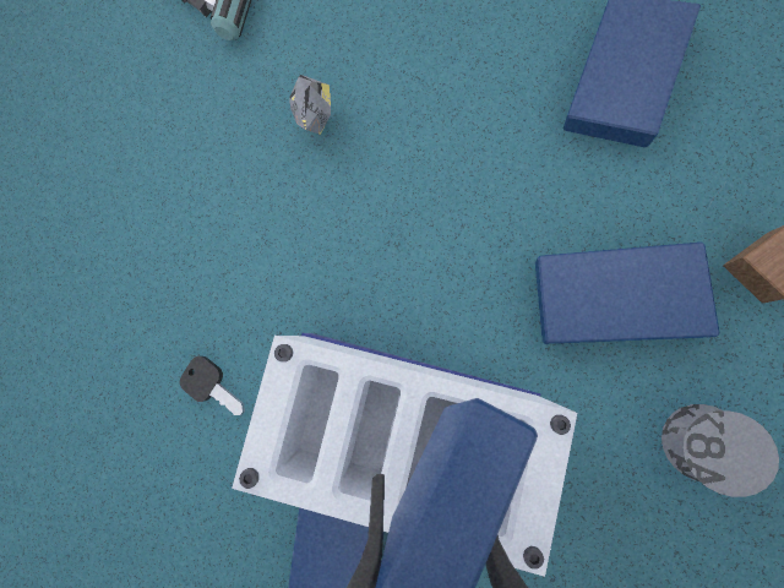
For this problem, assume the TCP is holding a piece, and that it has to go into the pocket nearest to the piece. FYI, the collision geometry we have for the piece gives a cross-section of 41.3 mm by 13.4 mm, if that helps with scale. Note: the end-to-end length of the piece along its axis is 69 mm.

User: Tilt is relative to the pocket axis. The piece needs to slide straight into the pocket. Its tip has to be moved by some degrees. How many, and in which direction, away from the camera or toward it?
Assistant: 10.6 degrees, toward the camera.

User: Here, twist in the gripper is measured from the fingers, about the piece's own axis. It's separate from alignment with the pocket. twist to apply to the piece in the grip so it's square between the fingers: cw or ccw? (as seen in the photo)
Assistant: ccw

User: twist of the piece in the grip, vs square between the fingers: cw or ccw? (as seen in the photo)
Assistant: cw

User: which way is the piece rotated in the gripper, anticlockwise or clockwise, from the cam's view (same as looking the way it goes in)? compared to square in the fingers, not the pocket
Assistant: clockwise

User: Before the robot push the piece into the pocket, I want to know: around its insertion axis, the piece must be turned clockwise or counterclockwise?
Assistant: Counterclockwise

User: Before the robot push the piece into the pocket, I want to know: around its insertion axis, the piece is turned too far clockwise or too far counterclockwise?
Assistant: Too far clockwise
